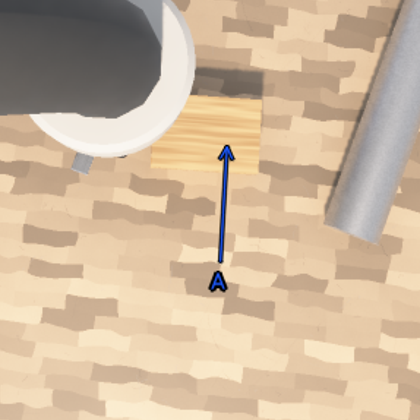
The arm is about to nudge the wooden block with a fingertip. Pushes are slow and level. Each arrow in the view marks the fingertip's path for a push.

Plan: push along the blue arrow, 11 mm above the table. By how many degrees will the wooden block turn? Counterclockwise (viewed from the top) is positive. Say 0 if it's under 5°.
30
